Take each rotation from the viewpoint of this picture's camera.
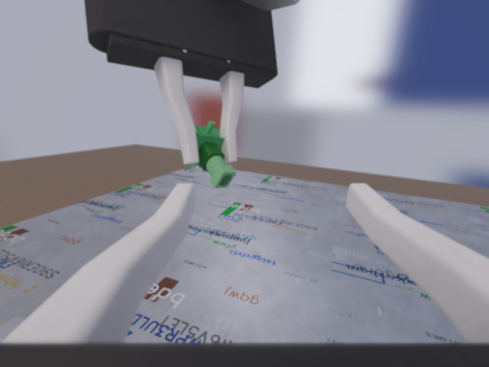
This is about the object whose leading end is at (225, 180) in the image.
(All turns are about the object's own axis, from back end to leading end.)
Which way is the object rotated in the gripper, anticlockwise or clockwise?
clockwise
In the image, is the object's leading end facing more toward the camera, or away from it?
toward
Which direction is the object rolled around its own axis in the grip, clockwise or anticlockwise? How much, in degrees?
8.8 degrees clockwise
